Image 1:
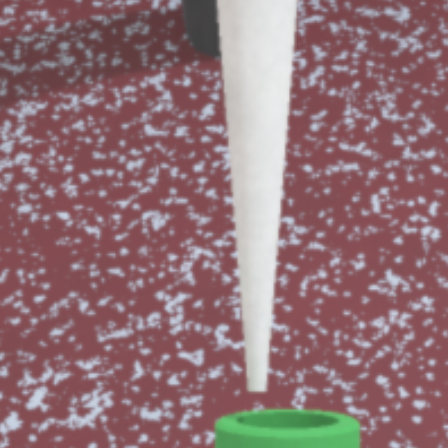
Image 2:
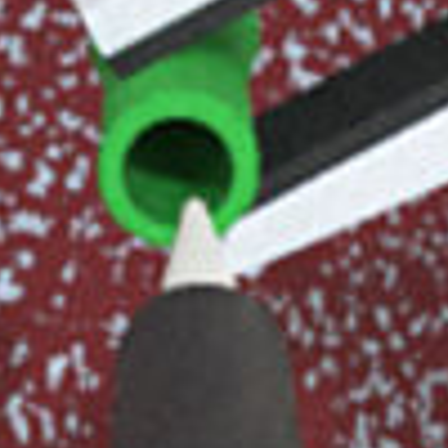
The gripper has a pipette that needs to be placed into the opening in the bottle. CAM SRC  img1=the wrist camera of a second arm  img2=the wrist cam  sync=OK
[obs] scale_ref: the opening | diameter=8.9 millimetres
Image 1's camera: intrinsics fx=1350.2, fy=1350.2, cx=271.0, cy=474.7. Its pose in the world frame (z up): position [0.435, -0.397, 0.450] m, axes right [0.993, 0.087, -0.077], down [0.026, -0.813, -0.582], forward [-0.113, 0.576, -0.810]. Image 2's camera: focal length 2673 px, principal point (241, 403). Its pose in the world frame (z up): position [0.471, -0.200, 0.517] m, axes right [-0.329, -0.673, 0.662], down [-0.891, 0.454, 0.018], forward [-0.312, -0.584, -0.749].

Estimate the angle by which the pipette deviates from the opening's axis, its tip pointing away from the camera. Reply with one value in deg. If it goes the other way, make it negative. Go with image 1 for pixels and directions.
0
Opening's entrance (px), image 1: (287, 420)
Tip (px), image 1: (256, 390)
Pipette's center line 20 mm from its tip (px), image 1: (257, 150)
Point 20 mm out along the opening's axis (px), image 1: (288, 182)
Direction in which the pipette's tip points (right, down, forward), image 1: [0.00, 0.98, 0.20]
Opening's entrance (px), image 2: (178, 172)
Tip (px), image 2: (194, 209)
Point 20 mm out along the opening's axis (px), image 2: (179, 239)
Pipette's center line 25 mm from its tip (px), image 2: (199, 302)
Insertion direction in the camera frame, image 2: [-0.03, -0.32, 0.95]
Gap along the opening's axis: 0.003 m
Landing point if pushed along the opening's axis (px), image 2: (194, 201)
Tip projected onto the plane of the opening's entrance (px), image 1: (256, 420)
